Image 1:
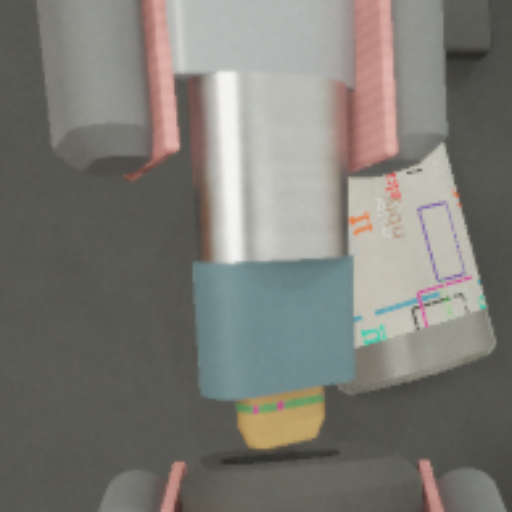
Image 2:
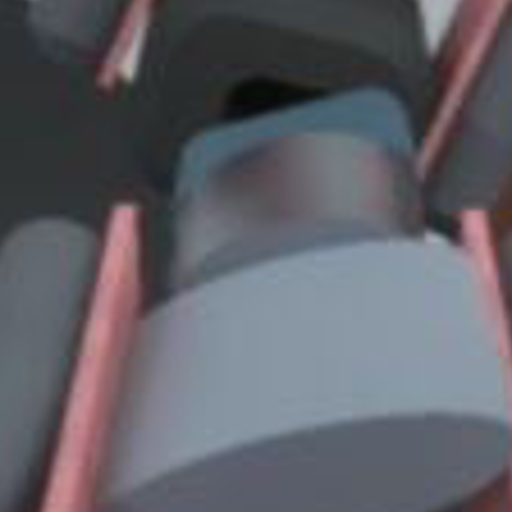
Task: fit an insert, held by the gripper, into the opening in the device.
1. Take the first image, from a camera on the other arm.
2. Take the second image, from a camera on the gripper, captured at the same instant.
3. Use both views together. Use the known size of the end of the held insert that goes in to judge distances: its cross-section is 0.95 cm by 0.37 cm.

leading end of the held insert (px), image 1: (282, 440)
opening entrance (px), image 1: (280, 456)
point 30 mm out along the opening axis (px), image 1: (257, 134)
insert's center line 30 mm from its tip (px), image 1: (270, 109)
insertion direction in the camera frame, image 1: [0.07, 0.98, 0.17]
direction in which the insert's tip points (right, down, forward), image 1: [0.03, 0.96, 0.27]
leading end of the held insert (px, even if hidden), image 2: (295, 128)
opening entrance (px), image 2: (298, 122)
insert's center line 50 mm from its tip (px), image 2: (299, 469)
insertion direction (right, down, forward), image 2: [0.02, -0.50, 0.87]
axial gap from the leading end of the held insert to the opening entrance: 2 mm
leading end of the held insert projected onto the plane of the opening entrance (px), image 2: (295, 120)
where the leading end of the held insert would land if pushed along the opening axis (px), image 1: (284, 456)
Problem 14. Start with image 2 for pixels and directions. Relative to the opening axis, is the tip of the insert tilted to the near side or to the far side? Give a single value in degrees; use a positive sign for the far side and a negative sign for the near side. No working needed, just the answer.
6
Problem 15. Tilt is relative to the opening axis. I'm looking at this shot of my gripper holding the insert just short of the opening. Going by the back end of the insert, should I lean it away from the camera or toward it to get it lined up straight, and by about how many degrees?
Away from the camera, 6°
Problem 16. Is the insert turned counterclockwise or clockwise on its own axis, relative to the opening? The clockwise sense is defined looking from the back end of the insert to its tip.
counterclockwise
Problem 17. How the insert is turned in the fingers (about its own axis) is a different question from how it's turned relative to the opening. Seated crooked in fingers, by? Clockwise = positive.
-16°
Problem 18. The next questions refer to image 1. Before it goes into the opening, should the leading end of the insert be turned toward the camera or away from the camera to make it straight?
toward
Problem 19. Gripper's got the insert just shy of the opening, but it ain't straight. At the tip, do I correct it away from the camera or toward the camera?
Toward
